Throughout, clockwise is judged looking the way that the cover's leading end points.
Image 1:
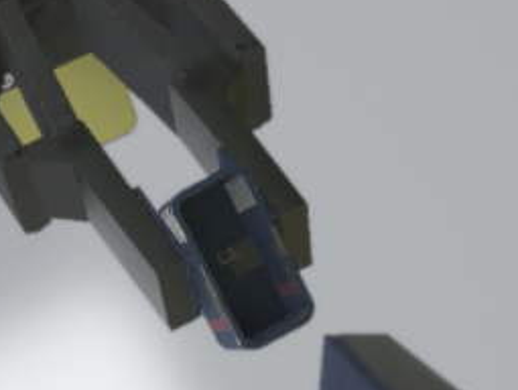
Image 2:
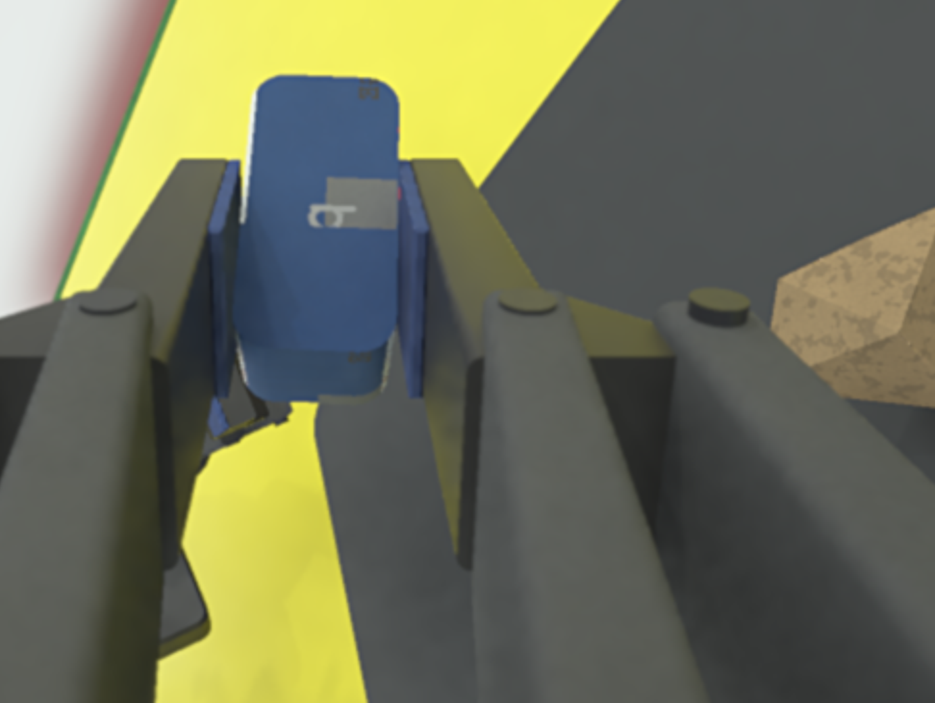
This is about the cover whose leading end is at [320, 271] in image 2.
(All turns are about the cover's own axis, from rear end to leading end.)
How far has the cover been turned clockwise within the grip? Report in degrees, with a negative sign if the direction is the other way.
3
